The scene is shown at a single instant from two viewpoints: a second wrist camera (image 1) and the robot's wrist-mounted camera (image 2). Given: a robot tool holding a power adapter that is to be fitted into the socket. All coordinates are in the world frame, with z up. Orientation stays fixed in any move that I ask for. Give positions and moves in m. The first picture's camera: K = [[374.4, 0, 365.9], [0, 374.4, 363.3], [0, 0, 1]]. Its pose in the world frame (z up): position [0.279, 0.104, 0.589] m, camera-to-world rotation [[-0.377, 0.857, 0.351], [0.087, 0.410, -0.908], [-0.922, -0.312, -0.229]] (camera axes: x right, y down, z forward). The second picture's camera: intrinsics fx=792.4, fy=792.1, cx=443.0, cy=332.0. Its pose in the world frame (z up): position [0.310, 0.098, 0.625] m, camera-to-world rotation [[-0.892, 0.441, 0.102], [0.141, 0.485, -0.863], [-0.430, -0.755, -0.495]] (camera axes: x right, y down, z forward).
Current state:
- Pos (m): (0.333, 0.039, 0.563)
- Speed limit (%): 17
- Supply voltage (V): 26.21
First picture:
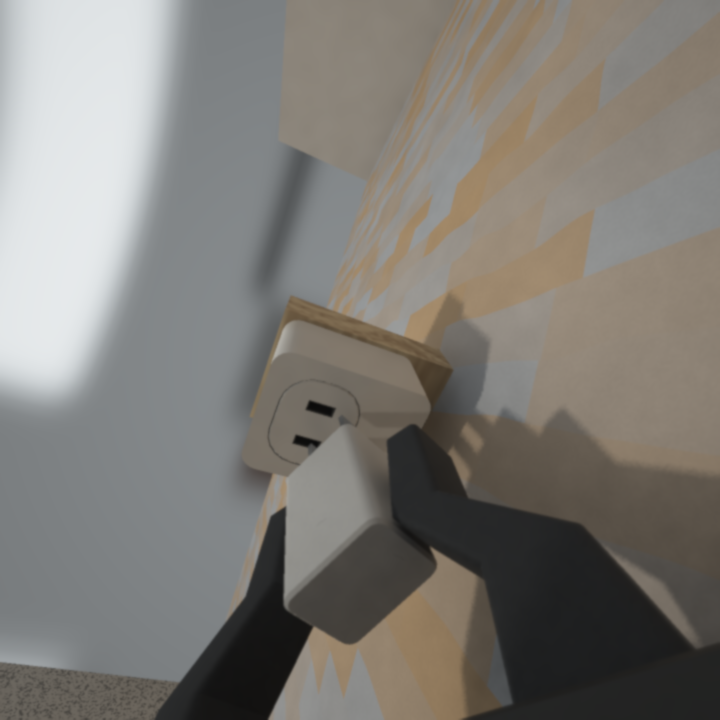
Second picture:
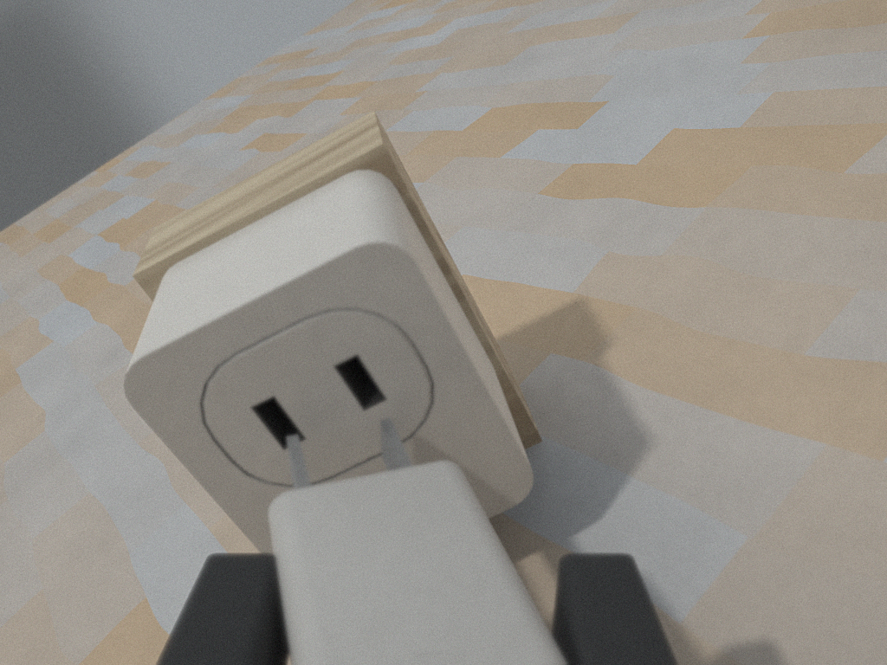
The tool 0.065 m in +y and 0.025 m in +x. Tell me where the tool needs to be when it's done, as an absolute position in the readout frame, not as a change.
(0.358, 0.104, 0.563)
